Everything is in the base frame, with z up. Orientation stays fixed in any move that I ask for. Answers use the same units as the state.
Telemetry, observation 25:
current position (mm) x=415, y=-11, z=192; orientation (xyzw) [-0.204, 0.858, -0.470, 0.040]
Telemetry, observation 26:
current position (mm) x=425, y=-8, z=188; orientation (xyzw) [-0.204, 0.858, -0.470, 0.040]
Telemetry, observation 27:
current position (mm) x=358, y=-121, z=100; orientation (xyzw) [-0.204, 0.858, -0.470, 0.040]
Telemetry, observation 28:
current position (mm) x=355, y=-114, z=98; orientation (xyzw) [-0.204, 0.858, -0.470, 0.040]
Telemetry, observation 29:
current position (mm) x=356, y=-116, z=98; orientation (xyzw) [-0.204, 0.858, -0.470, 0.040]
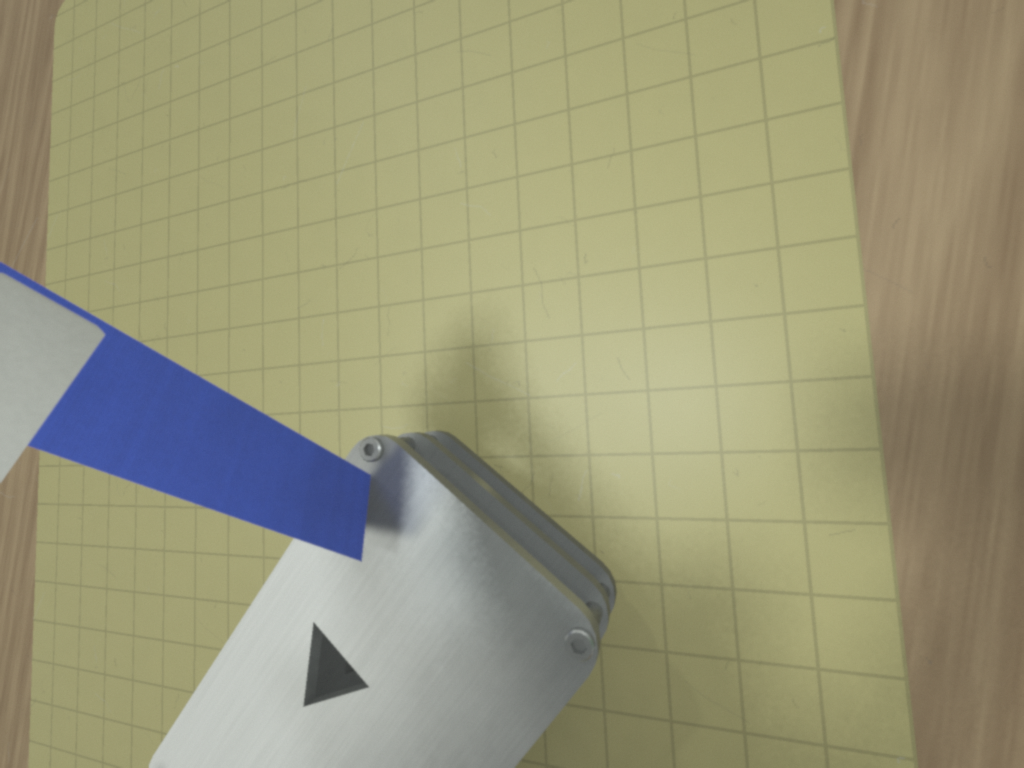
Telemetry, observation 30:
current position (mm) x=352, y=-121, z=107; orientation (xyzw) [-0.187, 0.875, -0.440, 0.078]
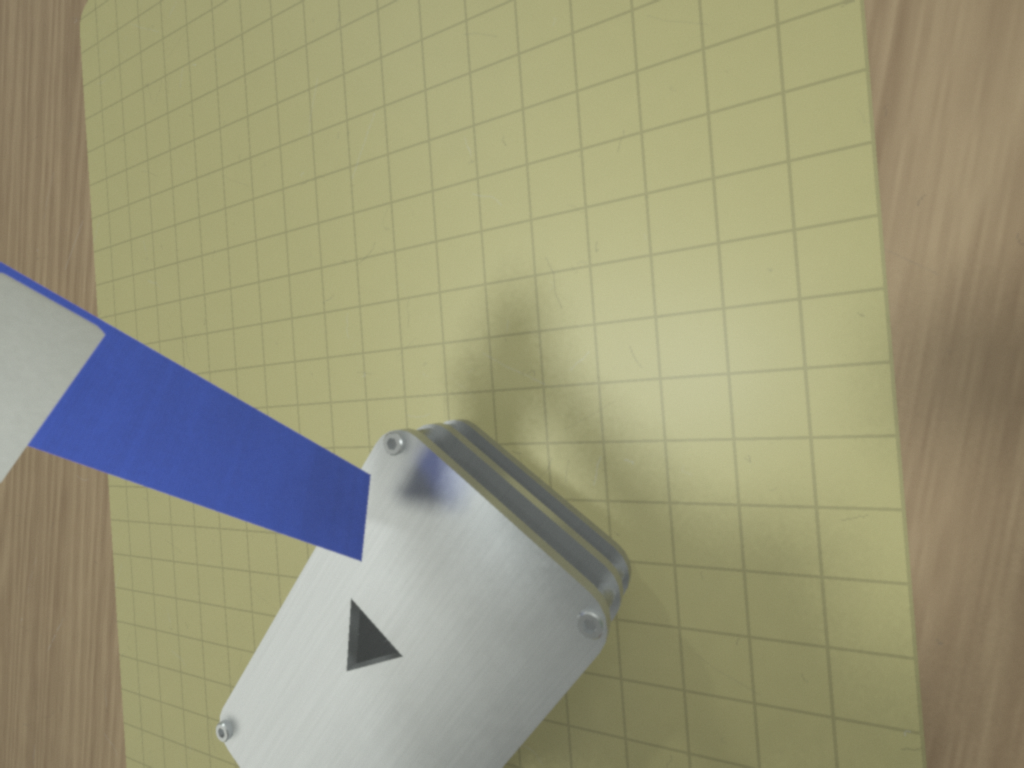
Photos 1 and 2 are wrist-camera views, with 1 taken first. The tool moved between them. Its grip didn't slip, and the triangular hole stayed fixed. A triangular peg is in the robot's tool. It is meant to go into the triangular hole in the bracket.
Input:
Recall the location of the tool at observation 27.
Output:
x=358, y=-121, z=100
